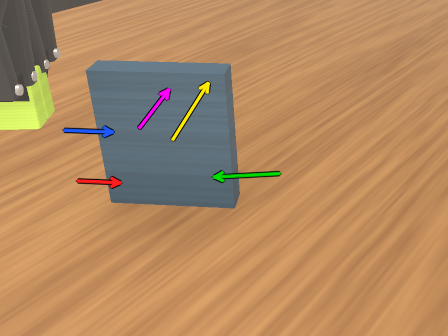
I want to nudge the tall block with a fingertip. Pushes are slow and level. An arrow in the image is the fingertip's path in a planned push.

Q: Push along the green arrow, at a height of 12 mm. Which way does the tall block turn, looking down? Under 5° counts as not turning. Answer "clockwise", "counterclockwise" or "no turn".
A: no turn
